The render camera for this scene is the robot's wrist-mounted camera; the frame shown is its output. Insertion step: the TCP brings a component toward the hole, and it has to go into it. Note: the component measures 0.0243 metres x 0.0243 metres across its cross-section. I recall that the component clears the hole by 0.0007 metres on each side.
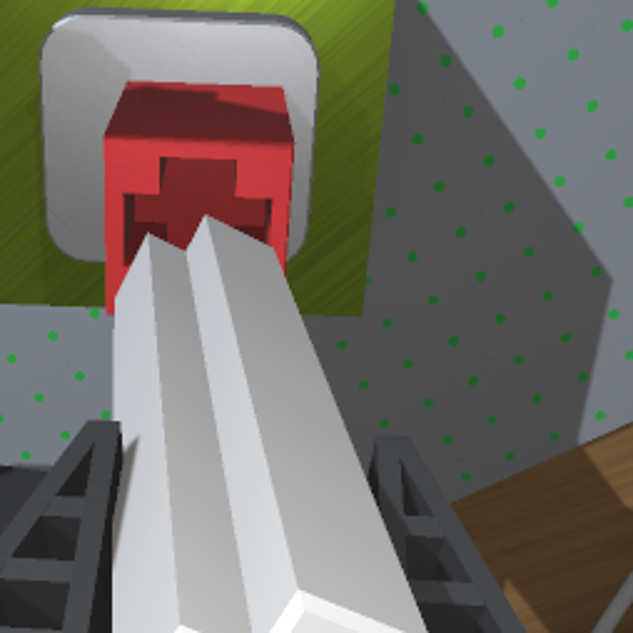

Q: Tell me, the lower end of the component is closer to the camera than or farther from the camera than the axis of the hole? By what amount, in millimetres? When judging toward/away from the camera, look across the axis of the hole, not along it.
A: farther, 2.1 mm

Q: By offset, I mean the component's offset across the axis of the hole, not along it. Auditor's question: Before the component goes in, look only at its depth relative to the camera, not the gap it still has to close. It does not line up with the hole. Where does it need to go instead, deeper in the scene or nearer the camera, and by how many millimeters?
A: Nearer the camera, 2.1 mm

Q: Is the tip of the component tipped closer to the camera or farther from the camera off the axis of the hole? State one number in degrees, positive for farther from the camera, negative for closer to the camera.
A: +1.0

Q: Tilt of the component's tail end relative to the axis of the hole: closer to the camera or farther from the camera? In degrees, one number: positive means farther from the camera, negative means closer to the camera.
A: -1.0

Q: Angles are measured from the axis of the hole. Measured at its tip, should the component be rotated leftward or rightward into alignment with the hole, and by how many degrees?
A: Rightward, 4.9°

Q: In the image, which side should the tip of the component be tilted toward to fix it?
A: Right

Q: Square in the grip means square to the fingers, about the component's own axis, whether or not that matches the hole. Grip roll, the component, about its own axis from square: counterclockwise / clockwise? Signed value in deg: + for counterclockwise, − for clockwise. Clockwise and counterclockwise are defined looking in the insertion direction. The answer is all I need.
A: -25.8

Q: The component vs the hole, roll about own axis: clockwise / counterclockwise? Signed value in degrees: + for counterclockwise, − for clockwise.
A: -25.9

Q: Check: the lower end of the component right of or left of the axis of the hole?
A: right

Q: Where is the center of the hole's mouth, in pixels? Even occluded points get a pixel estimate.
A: (196, 233)

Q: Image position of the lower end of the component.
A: (201, 299)

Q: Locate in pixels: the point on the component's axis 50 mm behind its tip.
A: (230, 446)

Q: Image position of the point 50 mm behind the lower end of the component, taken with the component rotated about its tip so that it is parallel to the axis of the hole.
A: (192, 450)
